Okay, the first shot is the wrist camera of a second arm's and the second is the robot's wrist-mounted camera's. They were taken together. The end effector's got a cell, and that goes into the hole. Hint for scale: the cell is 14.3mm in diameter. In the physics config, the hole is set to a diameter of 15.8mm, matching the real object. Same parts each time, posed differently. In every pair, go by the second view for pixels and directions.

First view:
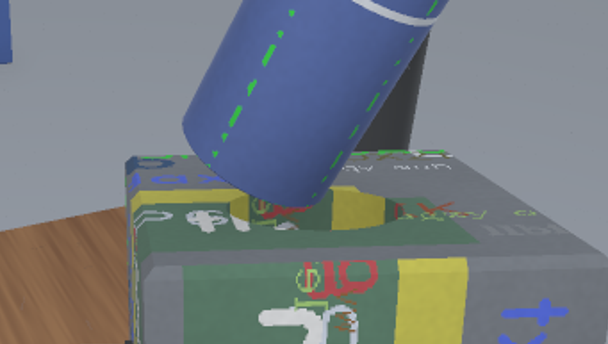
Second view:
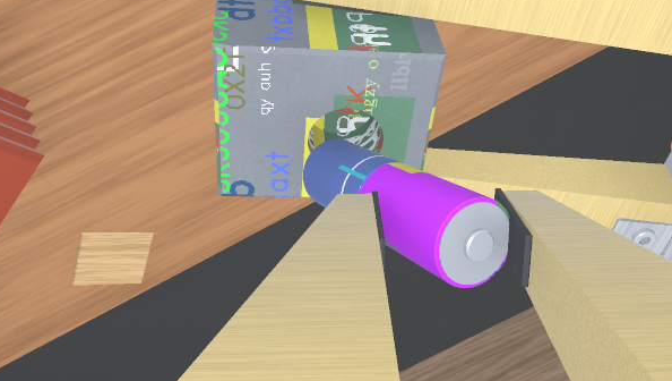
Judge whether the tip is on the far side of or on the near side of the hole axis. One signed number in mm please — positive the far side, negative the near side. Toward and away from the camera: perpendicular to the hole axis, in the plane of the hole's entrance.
+4.7

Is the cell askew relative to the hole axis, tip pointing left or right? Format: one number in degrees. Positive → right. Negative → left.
-24

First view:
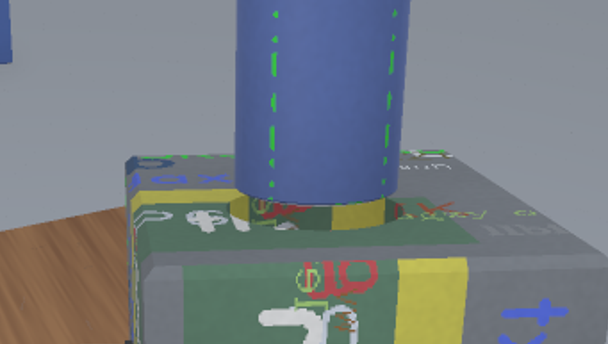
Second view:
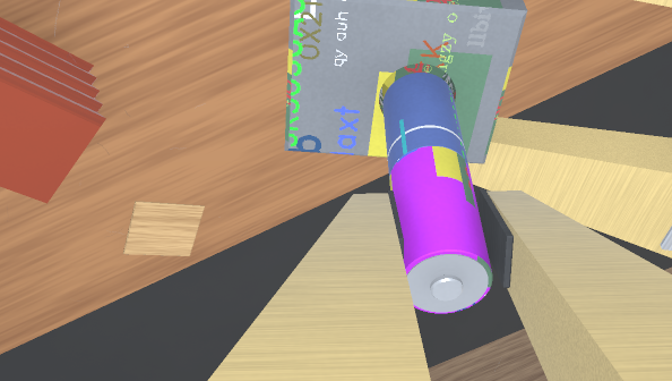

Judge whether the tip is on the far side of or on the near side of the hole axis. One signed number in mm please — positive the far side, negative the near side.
0.0

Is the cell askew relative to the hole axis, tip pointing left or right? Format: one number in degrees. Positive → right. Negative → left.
0
